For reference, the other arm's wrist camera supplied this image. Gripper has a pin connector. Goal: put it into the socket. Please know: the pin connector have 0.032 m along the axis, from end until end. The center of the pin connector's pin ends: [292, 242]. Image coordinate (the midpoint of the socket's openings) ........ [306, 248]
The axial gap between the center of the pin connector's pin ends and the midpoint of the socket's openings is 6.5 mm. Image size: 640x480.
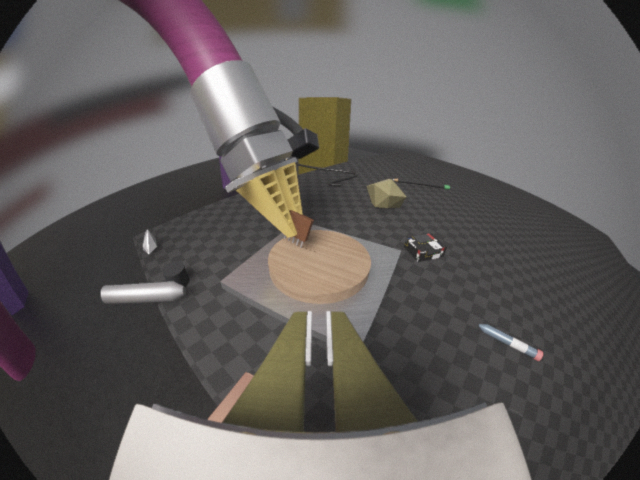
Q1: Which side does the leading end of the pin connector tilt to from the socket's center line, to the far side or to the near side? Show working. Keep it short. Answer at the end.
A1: If it were straight, the pin connector would be seen about 56° from end-on
It's seen about 63° from end-on
Its upper end leans 63 - 56 = 7° to the far side, so its leading end points to the near side
So: near side
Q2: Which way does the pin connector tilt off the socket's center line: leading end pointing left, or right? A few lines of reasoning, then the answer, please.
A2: Leading end at [292, 242]
30 mm back along its center line: [300, 216]
If it were straight, that would be at [291, 216]
The difference has a component of 9.1 px right
At about 1.03 px/mm, that's 9.1 / 1.03 = 8.8 mm
Its upper end leans asin(8.8 / 30) = 17° that way, so its leading end points left
So: left
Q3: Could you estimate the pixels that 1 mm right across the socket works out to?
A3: 1.0
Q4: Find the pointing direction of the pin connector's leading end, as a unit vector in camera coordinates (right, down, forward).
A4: [-0.31, 0.86, 0.41]
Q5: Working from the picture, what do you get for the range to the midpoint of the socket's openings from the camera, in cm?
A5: 24.0 cm
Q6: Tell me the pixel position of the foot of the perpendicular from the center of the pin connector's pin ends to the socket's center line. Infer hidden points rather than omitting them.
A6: [306, 243]
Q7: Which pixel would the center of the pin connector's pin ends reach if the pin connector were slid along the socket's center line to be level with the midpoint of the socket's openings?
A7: [293, 248]
